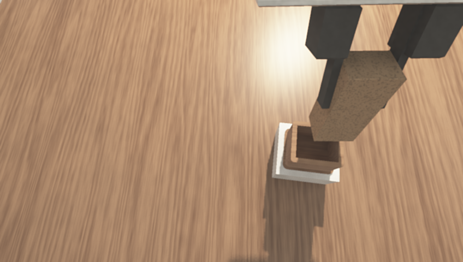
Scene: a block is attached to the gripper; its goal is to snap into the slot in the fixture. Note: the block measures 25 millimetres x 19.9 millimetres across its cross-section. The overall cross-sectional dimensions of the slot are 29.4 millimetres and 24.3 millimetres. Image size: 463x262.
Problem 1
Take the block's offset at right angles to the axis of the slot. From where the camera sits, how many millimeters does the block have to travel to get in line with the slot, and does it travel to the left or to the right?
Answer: 5 mm, to the left
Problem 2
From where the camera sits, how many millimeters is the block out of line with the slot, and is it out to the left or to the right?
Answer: 5 mm, to the right
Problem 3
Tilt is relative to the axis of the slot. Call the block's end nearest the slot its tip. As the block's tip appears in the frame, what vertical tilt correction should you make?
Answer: Tip tilted up
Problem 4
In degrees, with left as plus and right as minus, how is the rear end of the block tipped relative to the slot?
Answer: -2°
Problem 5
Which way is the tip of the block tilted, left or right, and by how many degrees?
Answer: Left, 2 degrees
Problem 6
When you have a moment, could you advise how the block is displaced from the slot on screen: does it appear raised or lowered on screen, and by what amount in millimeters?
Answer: Raised, 7 mm
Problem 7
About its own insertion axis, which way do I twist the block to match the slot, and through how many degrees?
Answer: Clockwise, through 7 degrees.
